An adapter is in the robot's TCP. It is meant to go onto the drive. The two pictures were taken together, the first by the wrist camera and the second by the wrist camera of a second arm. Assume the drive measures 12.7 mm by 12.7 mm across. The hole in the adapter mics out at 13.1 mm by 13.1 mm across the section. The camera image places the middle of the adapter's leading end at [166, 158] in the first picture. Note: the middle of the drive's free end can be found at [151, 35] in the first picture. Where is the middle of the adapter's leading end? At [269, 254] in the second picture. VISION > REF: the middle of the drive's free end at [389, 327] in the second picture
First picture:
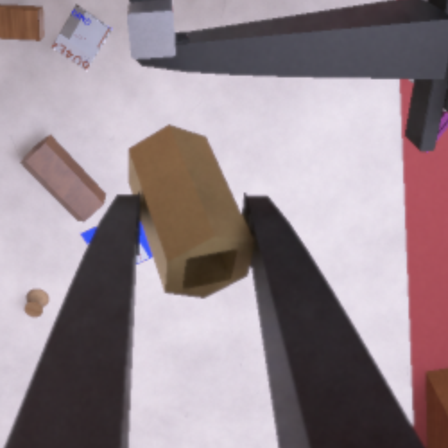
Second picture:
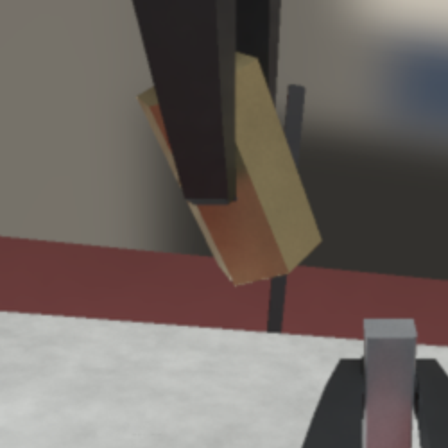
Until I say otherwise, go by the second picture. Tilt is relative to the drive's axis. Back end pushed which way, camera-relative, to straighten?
Away from the camera.
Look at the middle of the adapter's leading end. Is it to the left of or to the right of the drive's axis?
Left
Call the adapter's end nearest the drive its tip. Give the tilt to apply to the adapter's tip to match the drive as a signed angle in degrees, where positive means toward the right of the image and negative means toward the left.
-16.5°
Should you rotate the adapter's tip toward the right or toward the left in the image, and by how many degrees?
Toward the left, 16.5°
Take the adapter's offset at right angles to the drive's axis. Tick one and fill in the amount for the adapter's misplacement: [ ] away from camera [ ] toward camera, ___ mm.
Toward camera, 0.8 mm
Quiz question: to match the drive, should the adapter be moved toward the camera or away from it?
Away from it
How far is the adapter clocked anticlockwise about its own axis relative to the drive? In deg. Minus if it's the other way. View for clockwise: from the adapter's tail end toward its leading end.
-4.9
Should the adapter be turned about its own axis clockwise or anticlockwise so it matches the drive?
Anticlockwise
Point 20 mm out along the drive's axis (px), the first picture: [150, 62]
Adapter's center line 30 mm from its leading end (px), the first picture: [197, 239]
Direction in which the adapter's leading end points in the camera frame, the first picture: [-0.27, -0.76, 0.59]
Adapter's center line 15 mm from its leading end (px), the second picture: [244, 195]
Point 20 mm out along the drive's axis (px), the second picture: [391, 247]
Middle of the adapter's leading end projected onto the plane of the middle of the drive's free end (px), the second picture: [274, 330]
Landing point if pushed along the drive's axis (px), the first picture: [165, 128]
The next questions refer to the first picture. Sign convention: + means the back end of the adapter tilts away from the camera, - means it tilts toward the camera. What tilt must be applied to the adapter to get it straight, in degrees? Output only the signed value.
-15.2
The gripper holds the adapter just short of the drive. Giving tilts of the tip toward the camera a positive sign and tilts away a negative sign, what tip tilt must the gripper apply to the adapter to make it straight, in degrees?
-15.2°
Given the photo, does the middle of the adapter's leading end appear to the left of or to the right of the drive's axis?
Right
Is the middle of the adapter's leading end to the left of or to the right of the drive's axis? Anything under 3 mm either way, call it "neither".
Right
